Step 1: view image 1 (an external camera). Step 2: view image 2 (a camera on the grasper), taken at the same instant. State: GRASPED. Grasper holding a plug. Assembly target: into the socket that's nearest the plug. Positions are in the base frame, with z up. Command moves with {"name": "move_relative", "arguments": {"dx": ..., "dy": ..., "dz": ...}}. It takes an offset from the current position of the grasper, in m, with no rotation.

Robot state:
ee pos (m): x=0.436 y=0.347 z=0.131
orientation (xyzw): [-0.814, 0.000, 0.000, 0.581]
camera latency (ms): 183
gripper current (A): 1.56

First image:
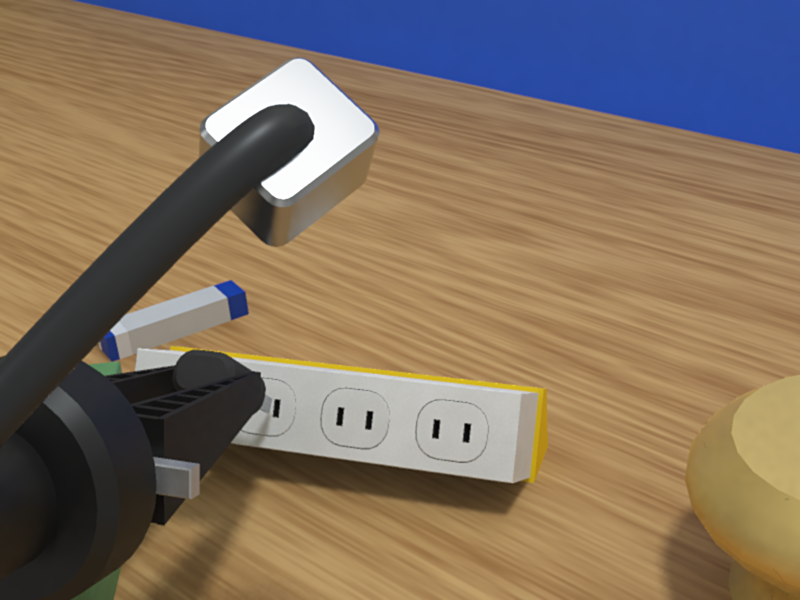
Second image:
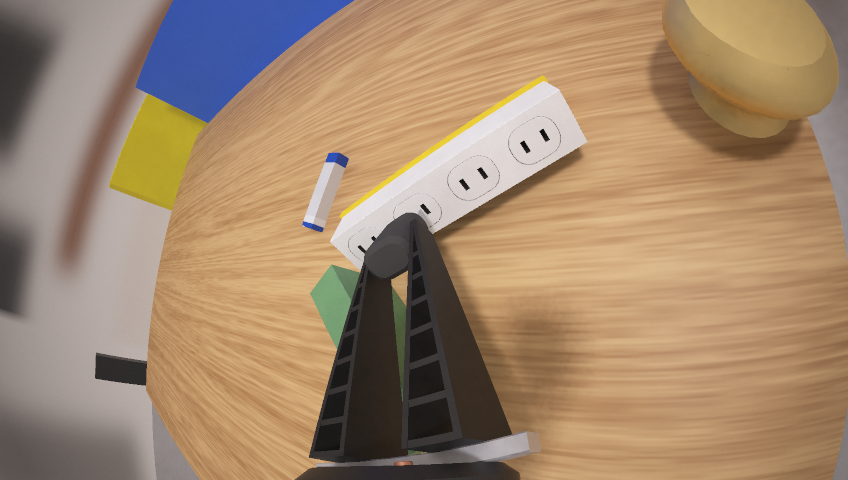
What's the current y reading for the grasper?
0.347

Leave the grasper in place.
{"name": "move_relative", "arguments": {"dx": 0.000, "dy": 0.000, "dz": 0.000}}
